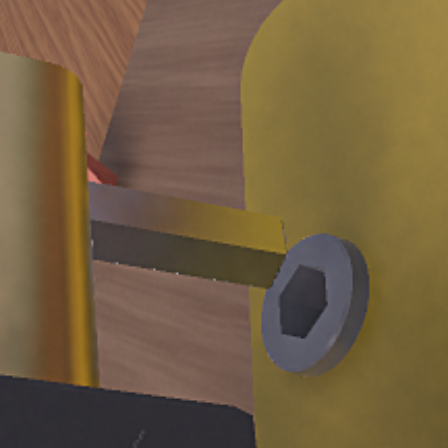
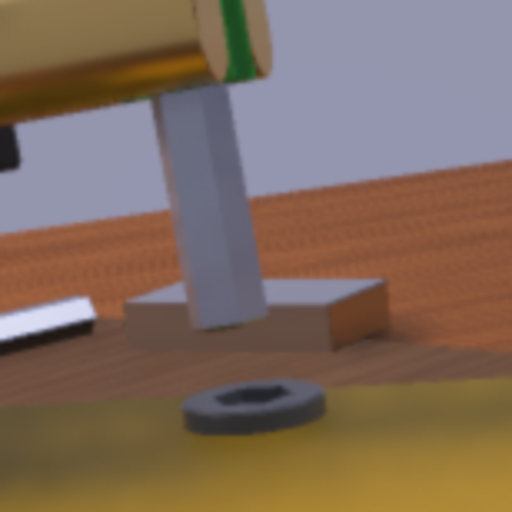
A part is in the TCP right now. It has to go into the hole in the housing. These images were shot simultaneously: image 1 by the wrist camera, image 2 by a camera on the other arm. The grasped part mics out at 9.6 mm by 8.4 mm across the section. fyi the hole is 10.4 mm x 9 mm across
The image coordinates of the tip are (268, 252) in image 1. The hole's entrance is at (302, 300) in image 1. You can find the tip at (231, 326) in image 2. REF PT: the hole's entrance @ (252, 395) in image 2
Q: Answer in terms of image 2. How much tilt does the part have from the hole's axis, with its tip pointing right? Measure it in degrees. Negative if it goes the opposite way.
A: 4
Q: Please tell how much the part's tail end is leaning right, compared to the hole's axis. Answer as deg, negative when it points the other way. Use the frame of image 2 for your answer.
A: -4
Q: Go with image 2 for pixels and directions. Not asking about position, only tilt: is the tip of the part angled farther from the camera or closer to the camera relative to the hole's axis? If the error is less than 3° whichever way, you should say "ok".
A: closer
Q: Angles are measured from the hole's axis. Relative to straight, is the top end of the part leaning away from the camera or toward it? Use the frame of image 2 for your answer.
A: It leans 6 degrees away from the camera.
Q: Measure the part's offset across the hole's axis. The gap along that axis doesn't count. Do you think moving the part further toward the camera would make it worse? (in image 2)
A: Yes
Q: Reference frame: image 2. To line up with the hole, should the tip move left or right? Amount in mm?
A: right, 2 mm
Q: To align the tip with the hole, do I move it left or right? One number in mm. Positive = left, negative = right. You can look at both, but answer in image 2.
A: -2
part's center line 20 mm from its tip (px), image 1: (111, 224)
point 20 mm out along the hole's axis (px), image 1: (162, 256)
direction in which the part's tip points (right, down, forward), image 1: [0.94, 0.17, 0.29]
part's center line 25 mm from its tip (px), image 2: (193, 119)
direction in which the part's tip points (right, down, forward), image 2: [0.17, 0.98, 0.09]
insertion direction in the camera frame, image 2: [0.10, 0.98, 0.19]
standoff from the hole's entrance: 10 mm
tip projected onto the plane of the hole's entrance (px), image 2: (240, 409)
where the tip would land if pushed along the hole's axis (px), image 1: (339, 276)
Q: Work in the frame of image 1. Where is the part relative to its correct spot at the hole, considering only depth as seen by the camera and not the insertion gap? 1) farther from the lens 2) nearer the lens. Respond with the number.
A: 2
